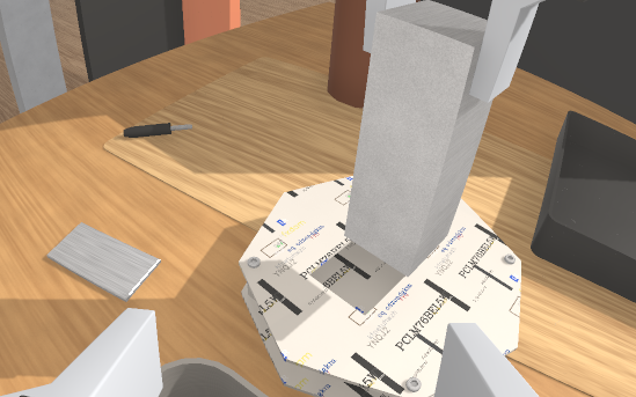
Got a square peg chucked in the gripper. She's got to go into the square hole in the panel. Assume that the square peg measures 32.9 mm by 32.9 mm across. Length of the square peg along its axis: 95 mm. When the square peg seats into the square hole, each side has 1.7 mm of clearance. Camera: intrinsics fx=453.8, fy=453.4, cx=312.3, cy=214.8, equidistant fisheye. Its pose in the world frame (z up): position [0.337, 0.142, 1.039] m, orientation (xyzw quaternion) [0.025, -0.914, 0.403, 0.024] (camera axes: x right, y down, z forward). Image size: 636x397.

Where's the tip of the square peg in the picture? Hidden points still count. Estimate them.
(397,235)
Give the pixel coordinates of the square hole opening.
(358,273)
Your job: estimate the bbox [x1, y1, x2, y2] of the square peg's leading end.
[344, 200, 447, 277]
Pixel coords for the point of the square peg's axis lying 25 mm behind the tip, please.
(409,190)
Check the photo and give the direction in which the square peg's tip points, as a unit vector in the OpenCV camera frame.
[-0.06, 0.74, 0.67]
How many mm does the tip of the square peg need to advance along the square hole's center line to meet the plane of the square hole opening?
37.7 mm
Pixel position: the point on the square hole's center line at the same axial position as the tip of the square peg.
(370,218)
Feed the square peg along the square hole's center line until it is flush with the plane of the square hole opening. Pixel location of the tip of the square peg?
(382,289)
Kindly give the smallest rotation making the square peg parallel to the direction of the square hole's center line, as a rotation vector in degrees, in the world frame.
[0, 0, 0]
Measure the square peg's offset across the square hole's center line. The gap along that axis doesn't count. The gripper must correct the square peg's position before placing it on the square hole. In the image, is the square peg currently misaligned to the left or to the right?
To the right
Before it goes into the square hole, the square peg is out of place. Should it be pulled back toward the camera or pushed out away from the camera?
Pushed out
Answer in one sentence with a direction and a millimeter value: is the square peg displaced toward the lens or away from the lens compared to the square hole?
It is displaced 6.7 mm toward the lens.
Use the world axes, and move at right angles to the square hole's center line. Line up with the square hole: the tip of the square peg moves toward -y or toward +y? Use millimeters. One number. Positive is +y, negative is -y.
-9.7
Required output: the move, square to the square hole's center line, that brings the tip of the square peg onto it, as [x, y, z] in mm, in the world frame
[11.2, -9.7, 0.0]
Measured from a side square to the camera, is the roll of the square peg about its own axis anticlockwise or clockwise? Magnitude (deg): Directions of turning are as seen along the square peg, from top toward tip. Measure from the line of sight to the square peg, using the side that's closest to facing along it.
23° clockwise
